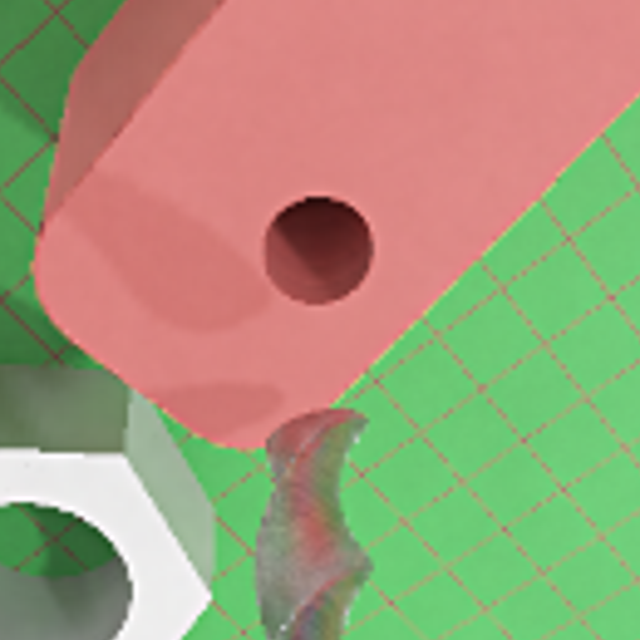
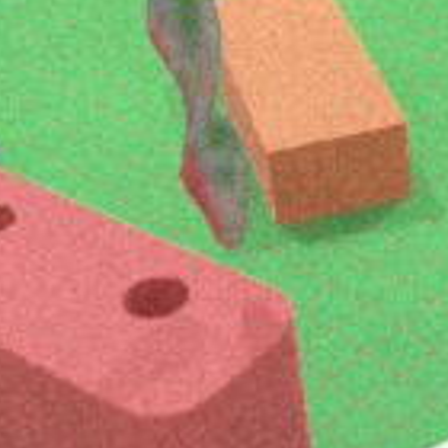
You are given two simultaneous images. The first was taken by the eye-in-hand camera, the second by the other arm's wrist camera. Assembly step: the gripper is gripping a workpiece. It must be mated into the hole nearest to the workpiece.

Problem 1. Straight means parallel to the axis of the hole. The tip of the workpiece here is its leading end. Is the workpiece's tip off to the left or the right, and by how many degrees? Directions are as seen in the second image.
The right, 2.1°
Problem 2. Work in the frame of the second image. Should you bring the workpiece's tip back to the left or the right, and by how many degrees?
The left, 2.1°
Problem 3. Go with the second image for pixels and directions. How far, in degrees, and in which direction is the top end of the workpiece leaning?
2.1° to the left
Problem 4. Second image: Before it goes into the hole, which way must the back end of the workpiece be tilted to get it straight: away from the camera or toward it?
The back end must be tilted 2.1° away from the camera.
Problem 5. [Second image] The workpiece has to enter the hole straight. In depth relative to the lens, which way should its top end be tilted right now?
Away from the lens
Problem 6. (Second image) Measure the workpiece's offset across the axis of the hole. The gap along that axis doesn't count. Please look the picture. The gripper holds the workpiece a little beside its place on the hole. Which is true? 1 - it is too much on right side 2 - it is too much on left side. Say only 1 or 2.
1
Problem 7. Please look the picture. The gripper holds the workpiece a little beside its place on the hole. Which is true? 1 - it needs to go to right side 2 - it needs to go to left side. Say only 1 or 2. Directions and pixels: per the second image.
2
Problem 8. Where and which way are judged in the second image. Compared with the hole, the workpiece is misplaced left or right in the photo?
Right
